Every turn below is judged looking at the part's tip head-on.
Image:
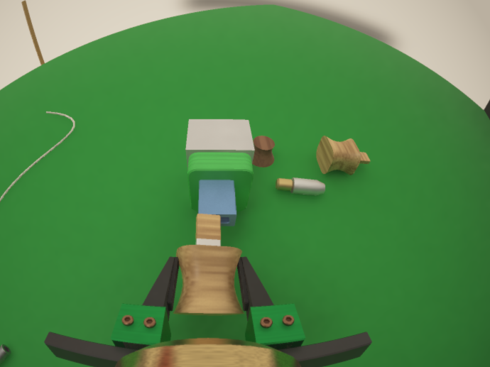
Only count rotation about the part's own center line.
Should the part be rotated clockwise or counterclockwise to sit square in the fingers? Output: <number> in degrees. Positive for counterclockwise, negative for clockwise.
-10
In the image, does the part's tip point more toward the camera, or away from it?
Away
